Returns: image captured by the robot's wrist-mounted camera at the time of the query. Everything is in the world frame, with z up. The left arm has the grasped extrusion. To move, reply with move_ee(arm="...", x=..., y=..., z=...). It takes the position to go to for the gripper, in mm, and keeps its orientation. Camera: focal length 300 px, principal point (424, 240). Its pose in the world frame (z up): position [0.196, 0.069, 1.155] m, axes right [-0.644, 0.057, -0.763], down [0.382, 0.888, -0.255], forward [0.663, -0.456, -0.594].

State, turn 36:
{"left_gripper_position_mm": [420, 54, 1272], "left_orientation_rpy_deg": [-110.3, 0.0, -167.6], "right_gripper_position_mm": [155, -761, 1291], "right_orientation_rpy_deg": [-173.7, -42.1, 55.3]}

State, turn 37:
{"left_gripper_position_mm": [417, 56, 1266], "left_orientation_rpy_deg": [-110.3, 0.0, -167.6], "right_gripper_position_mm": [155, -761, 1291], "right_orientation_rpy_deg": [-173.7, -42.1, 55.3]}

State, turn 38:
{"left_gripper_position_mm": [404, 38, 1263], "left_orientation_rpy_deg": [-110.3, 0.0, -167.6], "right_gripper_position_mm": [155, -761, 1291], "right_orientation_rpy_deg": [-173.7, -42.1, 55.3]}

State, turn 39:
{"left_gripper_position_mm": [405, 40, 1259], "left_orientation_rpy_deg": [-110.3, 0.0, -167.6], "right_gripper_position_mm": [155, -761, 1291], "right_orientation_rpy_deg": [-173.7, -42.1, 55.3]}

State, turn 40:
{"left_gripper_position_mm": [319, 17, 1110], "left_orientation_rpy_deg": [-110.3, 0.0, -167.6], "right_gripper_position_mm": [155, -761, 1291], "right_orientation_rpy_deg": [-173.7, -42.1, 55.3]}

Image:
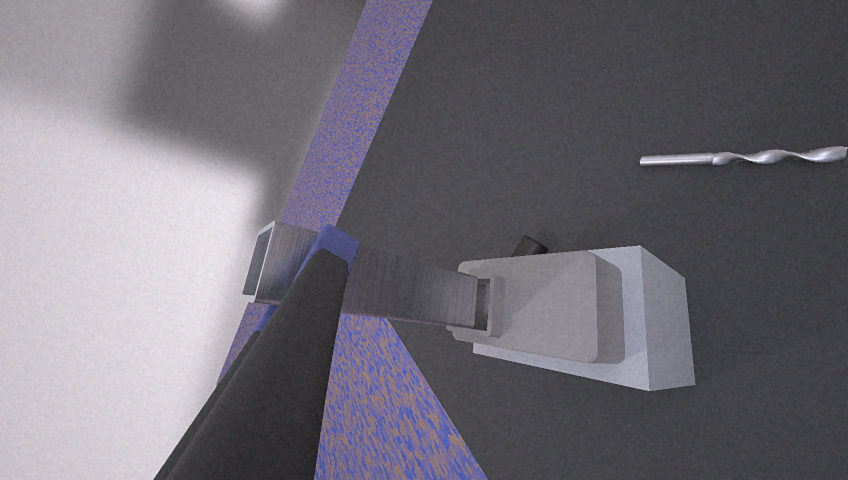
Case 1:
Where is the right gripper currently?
[155, -761, 1291]
